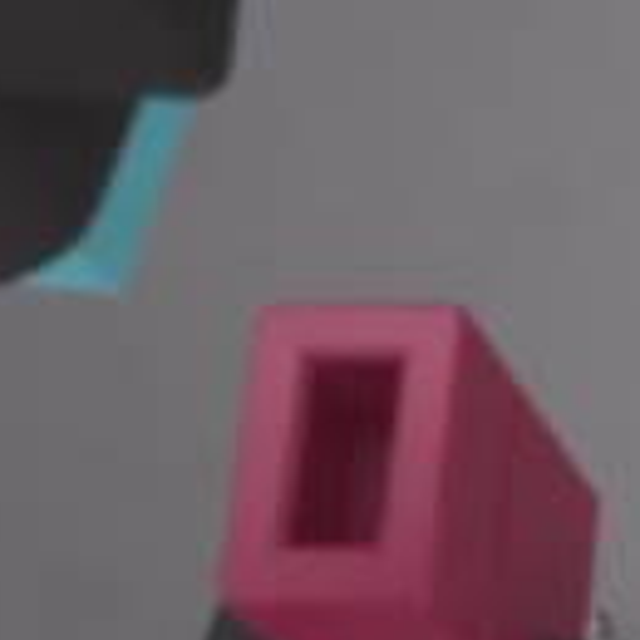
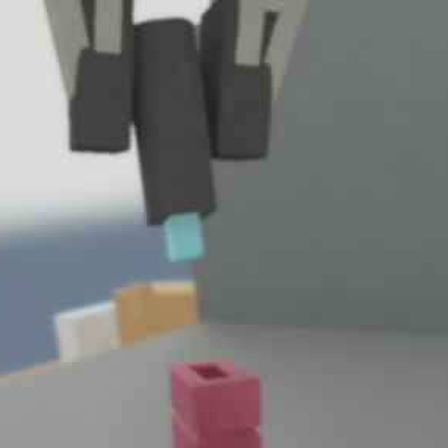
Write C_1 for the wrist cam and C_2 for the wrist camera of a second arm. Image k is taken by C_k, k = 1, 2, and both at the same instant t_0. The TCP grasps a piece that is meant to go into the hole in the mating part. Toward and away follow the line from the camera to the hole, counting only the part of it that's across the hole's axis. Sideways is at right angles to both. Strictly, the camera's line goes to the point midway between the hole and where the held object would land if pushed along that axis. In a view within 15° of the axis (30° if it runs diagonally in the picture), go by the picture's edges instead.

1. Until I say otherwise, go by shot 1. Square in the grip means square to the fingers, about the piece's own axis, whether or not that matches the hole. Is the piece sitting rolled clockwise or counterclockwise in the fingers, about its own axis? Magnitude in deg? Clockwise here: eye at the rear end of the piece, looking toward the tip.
7.5° clockwise

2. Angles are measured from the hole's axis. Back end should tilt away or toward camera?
toward

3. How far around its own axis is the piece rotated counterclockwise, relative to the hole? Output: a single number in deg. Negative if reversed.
-6.8

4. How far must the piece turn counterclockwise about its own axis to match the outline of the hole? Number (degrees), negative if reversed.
6.8

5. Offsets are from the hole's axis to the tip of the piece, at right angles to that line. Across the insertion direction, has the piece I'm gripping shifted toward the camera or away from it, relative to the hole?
It has shifted away from the camera.

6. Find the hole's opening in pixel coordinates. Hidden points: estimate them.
(341, 447)

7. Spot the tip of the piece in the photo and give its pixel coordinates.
(112, 195)

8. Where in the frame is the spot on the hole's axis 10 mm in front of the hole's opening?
(244, 345)

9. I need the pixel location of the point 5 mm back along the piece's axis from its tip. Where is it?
(36, 110)

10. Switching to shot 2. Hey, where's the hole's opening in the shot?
(211, 370)

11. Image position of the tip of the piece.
(185, 258)

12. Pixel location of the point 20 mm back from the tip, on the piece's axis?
(167, 119)

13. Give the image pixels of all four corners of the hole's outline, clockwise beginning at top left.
(190, 365), (215, 363), (235, 376), (207, 379)

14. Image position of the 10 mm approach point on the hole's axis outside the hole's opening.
(209, 304)

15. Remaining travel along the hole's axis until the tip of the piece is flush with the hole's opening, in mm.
16.7 mm

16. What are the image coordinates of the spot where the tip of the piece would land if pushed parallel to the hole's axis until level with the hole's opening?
(190, 368)

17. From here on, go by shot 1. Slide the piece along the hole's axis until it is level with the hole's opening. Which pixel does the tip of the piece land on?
(295, 390)

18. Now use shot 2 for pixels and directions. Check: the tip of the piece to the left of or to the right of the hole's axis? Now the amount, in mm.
3.2 mm left
